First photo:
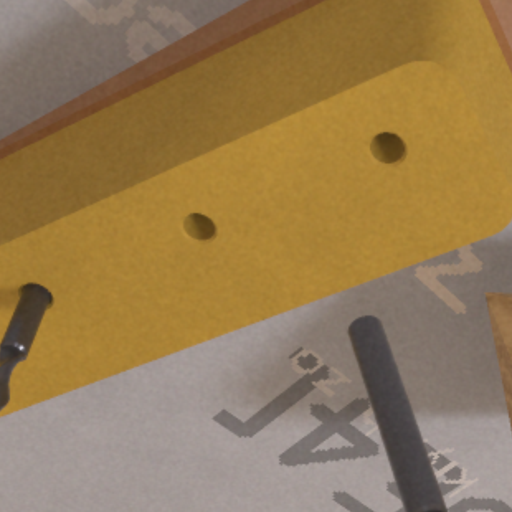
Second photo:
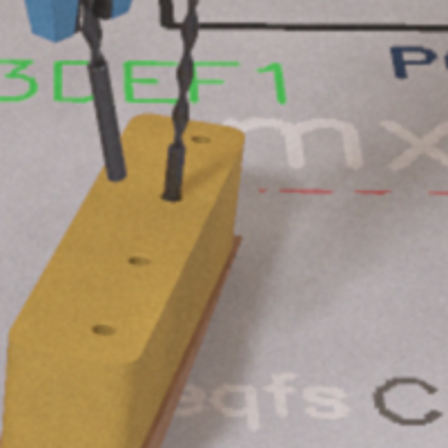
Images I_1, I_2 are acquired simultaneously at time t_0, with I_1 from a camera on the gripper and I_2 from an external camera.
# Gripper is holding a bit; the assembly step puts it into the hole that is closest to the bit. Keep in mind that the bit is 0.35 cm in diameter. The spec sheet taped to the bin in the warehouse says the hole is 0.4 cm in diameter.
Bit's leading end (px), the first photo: [364, 327]
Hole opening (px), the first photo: [387, 149]
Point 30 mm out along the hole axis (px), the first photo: [364, 324]
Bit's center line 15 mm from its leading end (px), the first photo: [401, 437]
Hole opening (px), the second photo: [103, 328]
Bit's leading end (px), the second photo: [117, 176]
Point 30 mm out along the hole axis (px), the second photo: [117, 178]
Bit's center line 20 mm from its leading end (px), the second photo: [101, 85]
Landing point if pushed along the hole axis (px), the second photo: [103, 328]
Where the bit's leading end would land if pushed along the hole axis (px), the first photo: [387, 150]
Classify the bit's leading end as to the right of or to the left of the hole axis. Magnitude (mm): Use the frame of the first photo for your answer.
Right, 0.1 mm
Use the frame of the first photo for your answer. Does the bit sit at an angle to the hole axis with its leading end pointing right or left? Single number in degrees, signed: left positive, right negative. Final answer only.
+18
